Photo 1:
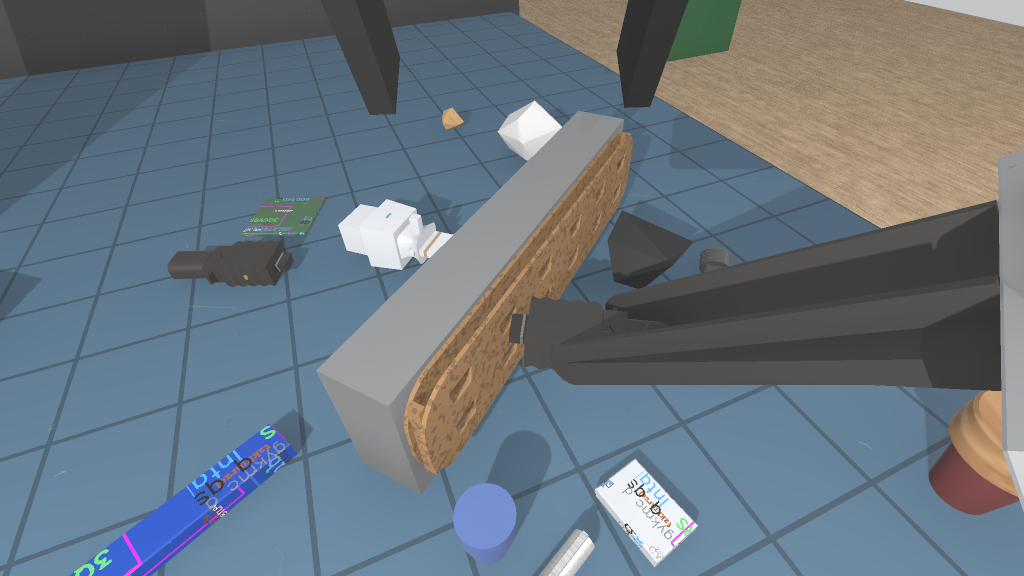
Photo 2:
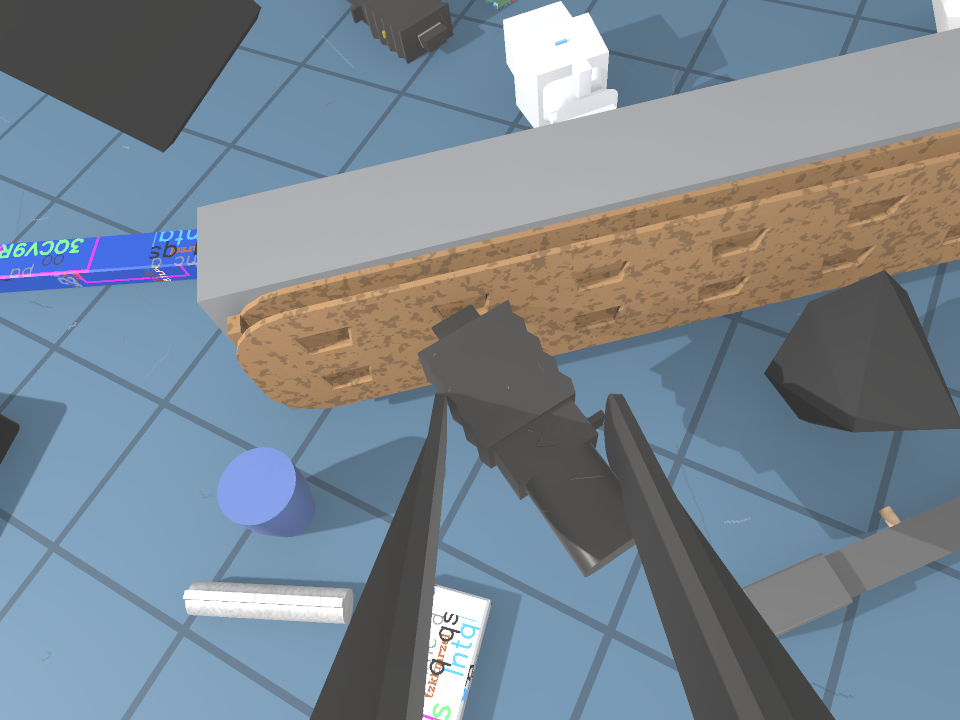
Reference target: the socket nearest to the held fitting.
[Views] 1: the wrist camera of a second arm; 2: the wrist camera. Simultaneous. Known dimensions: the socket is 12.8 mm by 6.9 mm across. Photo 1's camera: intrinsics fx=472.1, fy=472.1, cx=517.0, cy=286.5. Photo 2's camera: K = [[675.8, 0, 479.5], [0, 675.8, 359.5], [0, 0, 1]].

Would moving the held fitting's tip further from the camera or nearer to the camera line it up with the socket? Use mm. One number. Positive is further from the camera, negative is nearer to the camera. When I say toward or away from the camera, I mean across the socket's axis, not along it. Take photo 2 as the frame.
0
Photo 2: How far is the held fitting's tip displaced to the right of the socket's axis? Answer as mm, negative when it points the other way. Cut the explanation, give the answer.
-3
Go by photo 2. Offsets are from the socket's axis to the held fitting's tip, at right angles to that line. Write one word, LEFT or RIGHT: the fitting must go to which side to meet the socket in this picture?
RIGHT
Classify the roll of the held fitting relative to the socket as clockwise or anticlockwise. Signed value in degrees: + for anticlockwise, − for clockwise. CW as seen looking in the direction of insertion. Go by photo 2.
-1
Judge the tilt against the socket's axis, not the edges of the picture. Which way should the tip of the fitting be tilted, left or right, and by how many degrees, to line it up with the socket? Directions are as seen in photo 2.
Right, 20 degrees
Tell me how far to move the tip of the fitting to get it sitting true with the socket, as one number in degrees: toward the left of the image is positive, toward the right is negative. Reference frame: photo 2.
-20°
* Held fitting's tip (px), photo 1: (510, 328)
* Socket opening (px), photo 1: (508, 320)
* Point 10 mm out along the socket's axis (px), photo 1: (532, 329)
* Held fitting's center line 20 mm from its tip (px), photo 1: (564, 334)
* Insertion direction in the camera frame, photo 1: [-0.89, -0.30, 0.35]
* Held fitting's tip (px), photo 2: (452, 321)
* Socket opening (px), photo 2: (463, 309)
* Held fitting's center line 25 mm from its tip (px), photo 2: (511, 402)
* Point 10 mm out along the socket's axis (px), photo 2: (471, 344)
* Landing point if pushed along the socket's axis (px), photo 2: (450, 312)
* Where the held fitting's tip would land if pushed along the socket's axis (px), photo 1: (504, 326)
